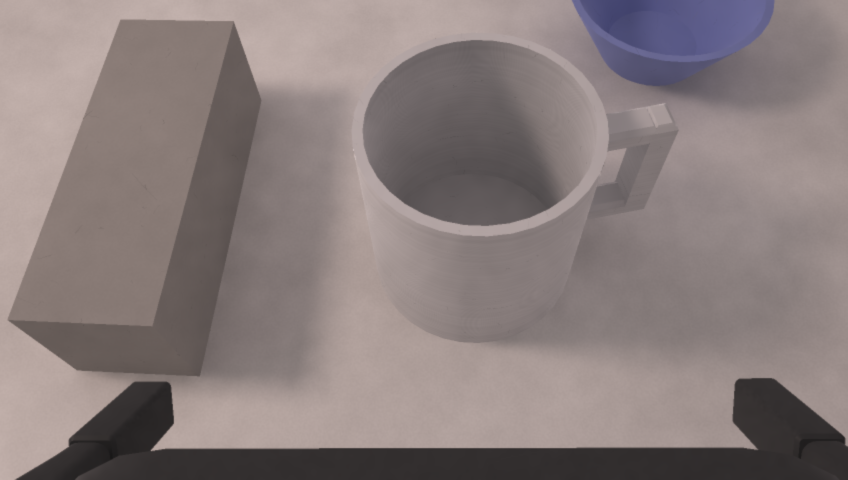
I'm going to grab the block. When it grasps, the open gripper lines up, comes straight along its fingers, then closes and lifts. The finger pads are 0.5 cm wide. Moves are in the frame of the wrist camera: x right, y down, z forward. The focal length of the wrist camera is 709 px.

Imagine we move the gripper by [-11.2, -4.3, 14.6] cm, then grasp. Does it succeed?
Yes
